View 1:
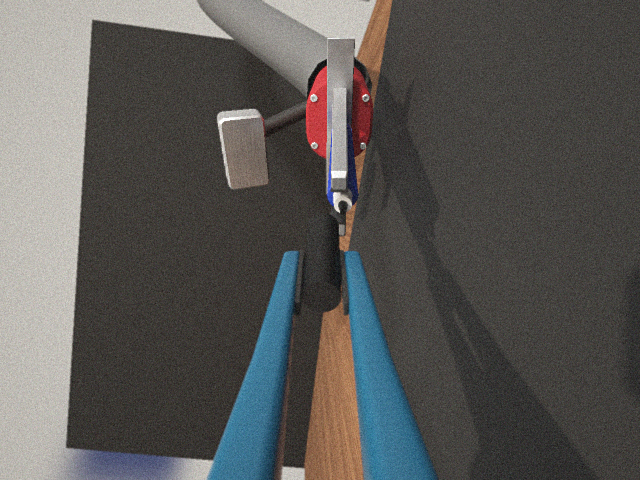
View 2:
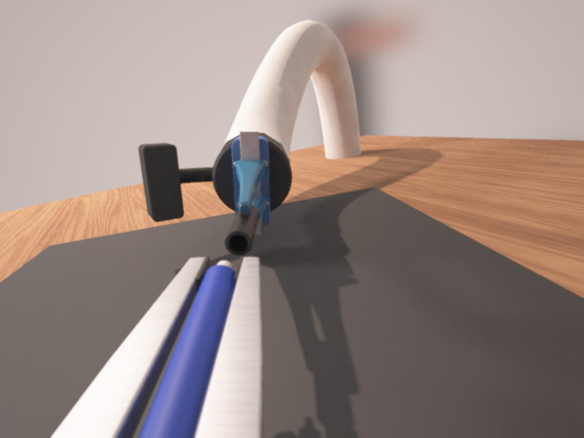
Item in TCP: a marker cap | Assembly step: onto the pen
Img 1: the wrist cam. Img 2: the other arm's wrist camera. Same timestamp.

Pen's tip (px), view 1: x=342, y=211
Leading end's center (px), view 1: x=323, y=226
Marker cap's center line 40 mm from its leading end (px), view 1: x=321, y=290
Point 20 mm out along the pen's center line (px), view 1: x=343, y=236
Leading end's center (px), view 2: x=238, y=243
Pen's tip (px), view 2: x=226, y=261
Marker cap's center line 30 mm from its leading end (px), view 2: x=245, y=222
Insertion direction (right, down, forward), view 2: [0.03, 0.35, -0.94]
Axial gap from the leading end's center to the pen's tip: 3 mm
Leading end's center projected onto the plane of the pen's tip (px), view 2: x=237, y=246
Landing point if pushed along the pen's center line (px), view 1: x=323, y=223
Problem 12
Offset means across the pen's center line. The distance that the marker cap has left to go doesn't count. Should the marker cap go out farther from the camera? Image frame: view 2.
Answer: Yes
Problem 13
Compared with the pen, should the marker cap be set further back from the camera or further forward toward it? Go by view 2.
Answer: Further back
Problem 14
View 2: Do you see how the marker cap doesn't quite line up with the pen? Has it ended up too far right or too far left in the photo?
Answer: It's ended up too far right.
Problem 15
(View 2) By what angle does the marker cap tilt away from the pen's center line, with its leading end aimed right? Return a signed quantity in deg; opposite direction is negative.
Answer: -1.8
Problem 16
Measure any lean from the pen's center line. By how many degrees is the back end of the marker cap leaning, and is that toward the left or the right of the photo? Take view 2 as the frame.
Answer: 1.8°, toward the right.
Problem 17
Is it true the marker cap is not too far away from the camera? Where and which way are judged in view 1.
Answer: No
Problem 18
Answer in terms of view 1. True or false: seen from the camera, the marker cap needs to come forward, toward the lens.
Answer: True
